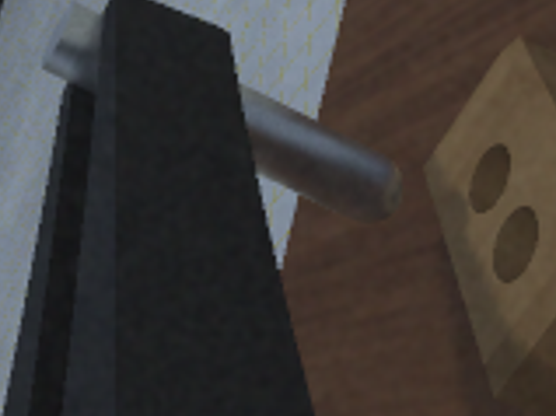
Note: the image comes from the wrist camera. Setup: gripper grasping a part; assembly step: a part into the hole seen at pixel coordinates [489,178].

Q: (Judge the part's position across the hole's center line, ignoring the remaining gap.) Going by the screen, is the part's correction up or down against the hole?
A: The correction is up on the screen.

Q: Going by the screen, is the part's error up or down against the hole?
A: The error is down on the screen.

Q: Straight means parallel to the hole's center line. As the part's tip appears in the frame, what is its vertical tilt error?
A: Tip tilted down

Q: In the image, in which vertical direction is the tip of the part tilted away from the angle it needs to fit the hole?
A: Down

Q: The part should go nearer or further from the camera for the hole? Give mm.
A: Further, 3.3 mm.

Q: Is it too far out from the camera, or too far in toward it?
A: Too far in toward the camera, 3.3 mm.

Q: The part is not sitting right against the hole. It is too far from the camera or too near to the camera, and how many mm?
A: Too near to the camera, by 3.3 mm.
